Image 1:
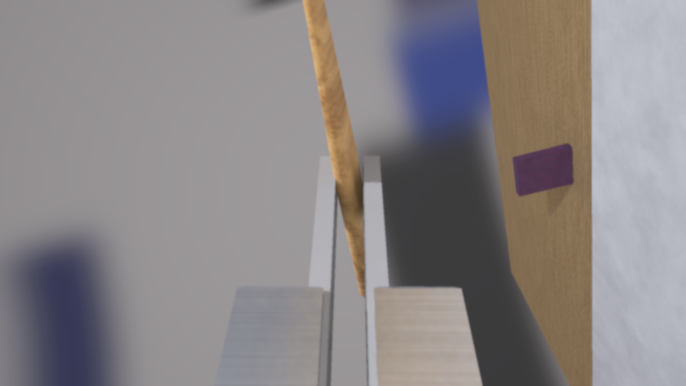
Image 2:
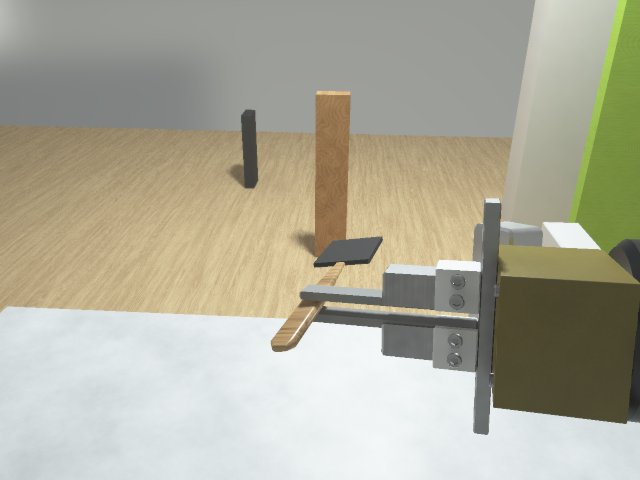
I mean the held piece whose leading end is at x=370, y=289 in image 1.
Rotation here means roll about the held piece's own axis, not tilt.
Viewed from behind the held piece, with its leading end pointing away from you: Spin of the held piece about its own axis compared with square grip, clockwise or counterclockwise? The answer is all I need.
Clockwise
